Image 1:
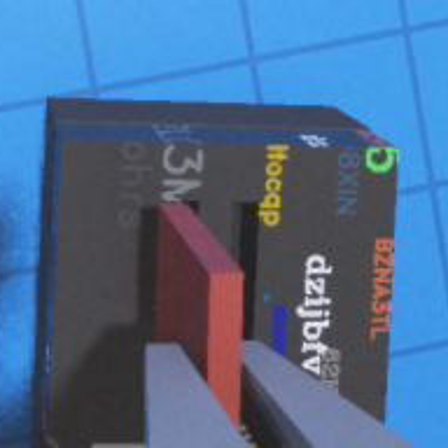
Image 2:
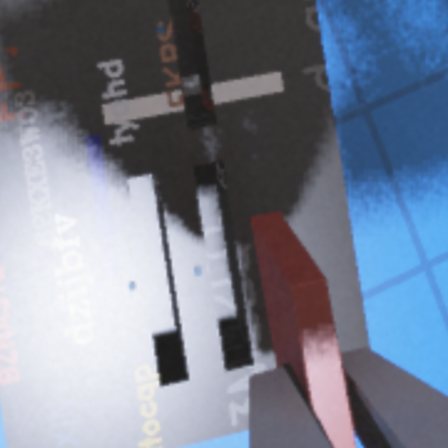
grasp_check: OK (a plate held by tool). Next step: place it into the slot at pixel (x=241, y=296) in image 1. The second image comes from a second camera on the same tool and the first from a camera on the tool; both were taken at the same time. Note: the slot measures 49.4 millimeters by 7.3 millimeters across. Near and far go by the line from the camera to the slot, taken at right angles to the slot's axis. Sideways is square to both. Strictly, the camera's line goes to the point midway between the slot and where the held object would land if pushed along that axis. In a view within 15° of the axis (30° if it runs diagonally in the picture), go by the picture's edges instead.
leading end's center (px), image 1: (169, 308)
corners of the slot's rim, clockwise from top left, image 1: (232, 201), (259, 201), (250, 391), (222, 391)
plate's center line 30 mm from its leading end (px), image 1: (211, 381)
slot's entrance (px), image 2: (158, 279)
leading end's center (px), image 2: (284, 324)
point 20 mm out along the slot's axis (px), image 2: (173, 315)
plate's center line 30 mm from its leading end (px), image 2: (321, 396)
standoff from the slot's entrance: 20.7 mm
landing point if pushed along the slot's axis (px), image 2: (259, 286)
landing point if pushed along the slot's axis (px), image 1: (152, 269)
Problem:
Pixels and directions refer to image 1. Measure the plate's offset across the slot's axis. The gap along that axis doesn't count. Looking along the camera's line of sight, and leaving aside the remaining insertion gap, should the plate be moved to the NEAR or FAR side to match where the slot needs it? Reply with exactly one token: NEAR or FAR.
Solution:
FAR
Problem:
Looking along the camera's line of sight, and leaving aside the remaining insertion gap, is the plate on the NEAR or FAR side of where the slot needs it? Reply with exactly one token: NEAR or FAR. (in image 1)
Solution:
NEAR
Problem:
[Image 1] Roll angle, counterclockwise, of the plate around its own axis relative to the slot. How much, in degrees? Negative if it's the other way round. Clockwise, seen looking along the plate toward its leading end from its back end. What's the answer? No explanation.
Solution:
1
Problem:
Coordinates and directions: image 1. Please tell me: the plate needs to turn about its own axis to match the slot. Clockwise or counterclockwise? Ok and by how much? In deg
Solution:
clockwise, 1°
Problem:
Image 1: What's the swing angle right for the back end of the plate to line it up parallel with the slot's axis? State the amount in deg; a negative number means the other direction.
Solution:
-3
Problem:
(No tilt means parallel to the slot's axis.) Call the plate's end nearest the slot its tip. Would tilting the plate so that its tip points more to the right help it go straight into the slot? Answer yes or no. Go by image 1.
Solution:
yes
